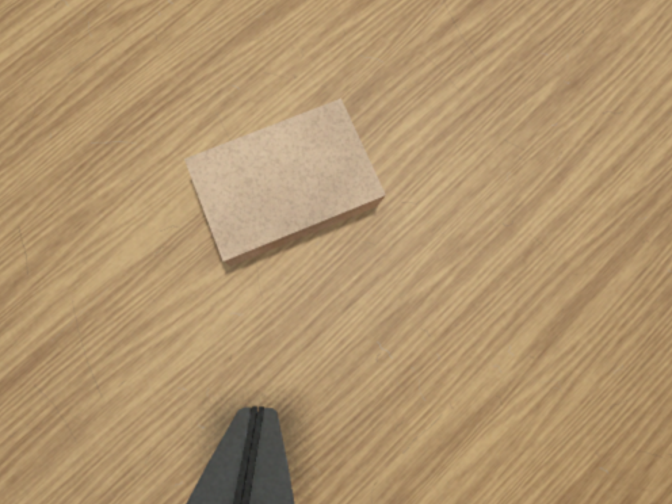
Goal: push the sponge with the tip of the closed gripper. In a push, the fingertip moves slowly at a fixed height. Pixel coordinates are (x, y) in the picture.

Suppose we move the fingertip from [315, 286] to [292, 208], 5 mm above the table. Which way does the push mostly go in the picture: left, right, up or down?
up

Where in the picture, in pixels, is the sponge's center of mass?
[285, 183]

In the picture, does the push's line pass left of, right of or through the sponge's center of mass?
Through it

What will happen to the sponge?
It slides along with almost no turn.
